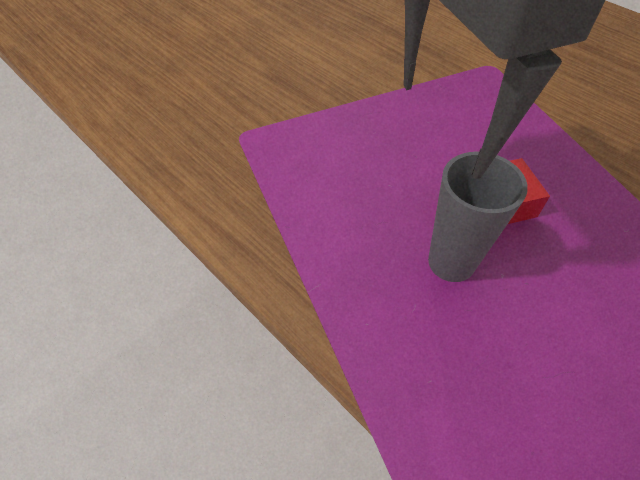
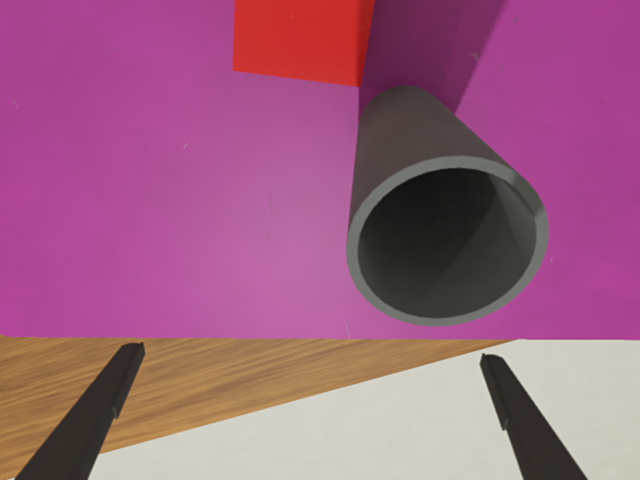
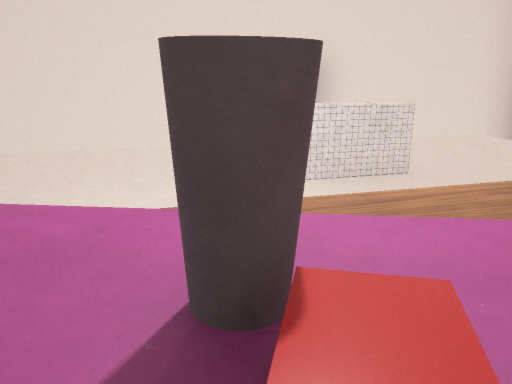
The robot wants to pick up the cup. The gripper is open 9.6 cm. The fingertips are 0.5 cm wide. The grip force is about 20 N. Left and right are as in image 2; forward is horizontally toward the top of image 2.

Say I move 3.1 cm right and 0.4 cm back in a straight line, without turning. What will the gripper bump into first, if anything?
Nothing
